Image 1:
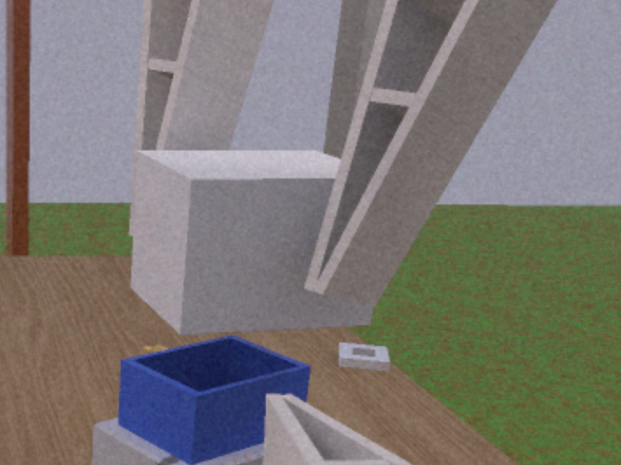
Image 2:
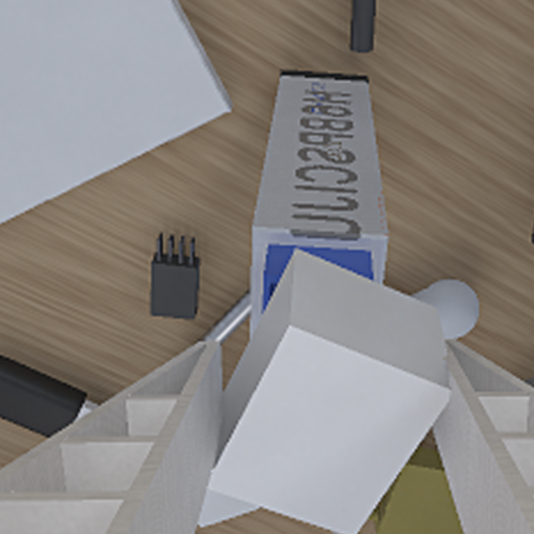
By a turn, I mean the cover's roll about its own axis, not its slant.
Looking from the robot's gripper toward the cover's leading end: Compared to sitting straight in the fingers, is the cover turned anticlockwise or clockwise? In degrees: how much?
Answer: 26 degrees clockwise
